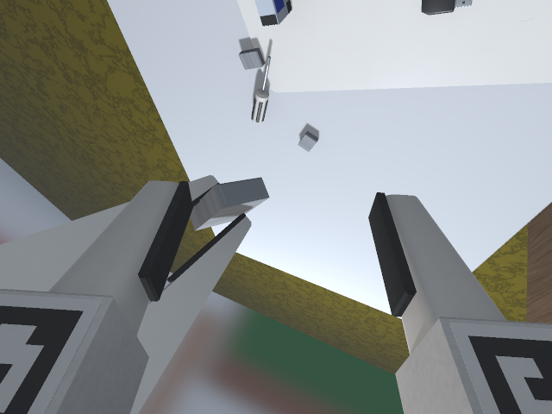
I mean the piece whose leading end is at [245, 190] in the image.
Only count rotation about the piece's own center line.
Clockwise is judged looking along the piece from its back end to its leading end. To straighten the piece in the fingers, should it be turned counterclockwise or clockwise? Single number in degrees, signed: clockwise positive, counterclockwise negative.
+23
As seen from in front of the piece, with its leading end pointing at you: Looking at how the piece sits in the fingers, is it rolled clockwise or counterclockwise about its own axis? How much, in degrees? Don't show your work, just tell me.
clockwise, 23°
